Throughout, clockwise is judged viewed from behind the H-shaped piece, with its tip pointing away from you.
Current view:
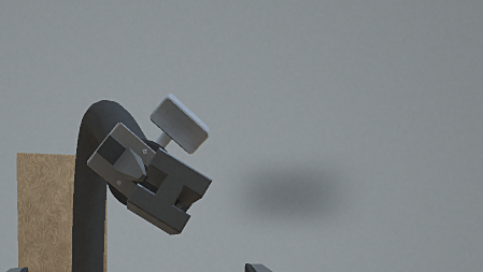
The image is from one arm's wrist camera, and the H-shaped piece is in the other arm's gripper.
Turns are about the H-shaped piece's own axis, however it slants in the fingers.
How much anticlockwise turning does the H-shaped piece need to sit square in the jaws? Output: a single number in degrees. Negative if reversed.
+7
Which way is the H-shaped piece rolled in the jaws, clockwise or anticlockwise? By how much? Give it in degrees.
7 degrees clockwise
